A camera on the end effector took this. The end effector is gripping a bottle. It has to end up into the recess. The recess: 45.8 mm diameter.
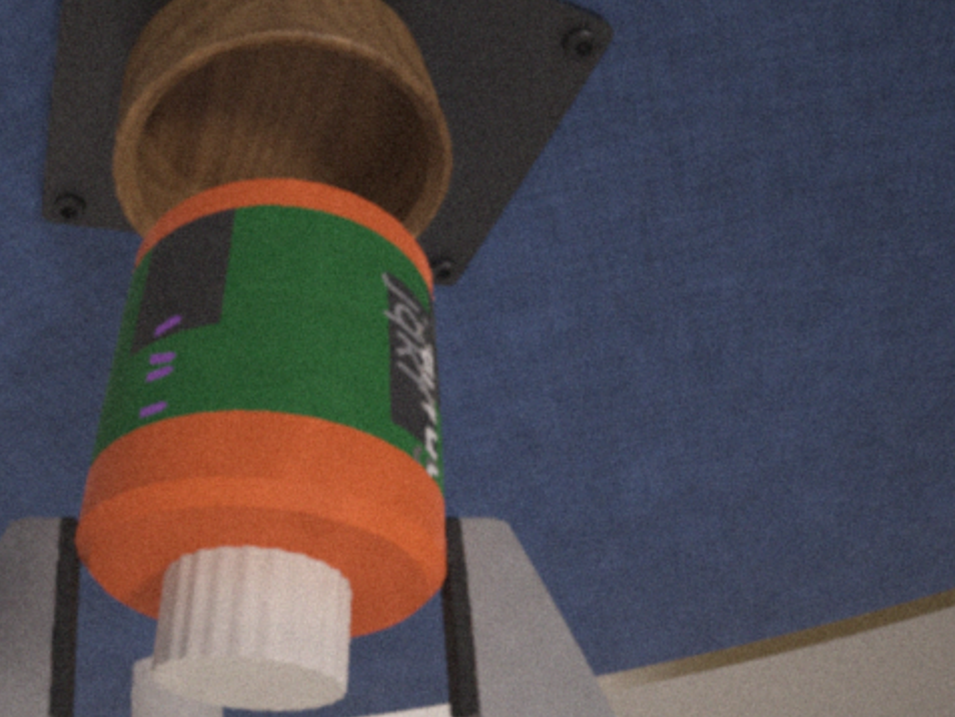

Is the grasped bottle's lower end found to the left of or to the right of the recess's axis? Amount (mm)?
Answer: 1.7 mm left
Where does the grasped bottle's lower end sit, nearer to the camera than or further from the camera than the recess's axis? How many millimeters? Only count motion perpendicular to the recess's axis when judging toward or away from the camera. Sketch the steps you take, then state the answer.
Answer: Leading end at (283, 284), recess at (284, 178)
Gap along the axis ≈ 16.2 mm
Pushed straight in, it lands at (276, 212)
Its miss has a component of 33.1 px further from the camera
Scale that way ≈ 4.76 px/mm
Offset = 33.1 / 4.76 = 7.0 mm
=> 7.0 mm further
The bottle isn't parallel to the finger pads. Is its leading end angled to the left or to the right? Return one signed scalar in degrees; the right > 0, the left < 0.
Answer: 6
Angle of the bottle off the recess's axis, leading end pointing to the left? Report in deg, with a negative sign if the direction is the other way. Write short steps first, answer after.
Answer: Leading end at (283, 284)
50 mm back along its center line: (255, 605)
If it were straight, that would be at (304, 607)
The difference has a component of 48.6 px to the left
At about 8.67 px/mm, that's 48.6 / 8.67 = 5.6 mm
Its back end leans asin(5.6 / 50) = 6° that way, so its leading end points to the right
=> -6
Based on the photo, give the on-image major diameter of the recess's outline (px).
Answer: 298
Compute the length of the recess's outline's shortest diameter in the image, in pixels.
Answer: 225
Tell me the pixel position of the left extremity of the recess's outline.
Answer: (137, 193)
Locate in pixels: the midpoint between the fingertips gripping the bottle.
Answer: (262, 523)
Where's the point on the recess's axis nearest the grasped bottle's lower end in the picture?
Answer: (291, 250)
